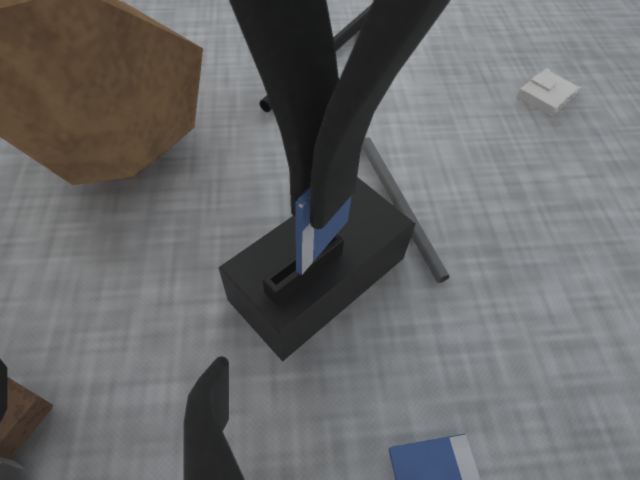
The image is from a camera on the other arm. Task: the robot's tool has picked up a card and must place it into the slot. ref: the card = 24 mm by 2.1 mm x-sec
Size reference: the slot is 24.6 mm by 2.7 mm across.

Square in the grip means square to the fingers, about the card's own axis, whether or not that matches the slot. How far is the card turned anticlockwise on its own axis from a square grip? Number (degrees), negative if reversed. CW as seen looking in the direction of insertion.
0

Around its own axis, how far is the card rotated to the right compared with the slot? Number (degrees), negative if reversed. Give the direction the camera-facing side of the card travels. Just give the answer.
12

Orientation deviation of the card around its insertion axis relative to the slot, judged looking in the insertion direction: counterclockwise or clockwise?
counterclockwise

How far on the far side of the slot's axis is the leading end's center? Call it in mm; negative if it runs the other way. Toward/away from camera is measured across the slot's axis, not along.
3.3

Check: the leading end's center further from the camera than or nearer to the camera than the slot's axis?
Further

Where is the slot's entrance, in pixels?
(304, 258)

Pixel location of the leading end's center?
(322, 245)

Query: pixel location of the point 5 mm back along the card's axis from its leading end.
(323, 236)

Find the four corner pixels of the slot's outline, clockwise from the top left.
(270, 279), (331, 233), (337, 238), (275, 285)

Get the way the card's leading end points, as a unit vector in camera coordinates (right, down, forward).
[-0.04, 0.56, 0.83]

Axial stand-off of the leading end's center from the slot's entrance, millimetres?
2.4 mm

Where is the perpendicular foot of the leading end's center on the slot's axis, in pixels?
(304, 254)

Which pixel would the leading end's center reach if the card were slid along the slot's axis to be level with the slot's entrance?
(322, 249)
